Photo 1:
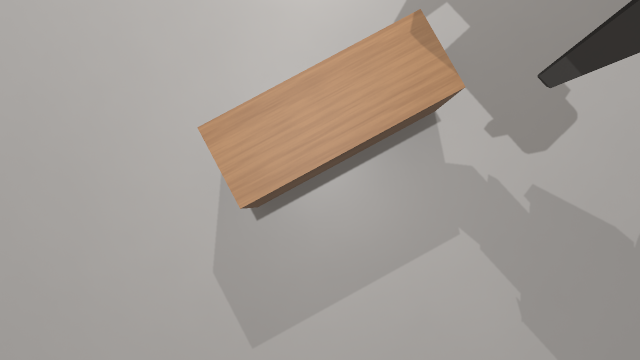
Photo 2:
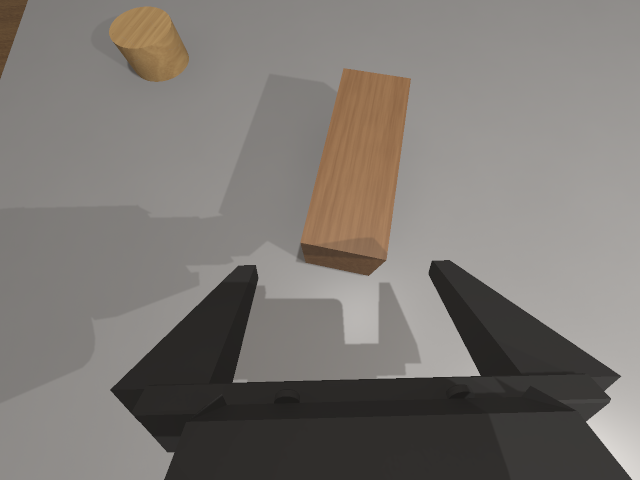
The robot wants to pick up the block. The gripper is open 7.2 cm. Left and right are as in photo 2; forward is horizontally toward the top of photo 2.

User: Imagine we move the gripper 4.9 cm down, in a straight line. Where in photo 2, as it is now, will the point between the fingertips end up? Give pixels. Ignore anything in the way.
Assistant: (336, 284)

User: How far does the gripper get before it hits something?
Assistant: All the way

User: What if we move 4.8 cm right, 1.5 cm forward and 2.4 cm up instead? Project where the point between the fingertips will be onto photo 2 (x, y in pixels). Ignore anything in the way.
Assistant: (488, 211)

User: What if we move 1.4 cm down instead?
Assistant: (341, 274)

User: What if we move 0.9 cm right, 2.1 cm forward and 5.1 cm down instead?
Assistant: (349, 251)

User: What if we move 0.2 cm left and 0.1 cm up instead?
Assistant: (340, 268)

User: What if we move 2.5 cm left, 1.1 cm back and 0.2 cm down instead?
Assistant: (282, 296)
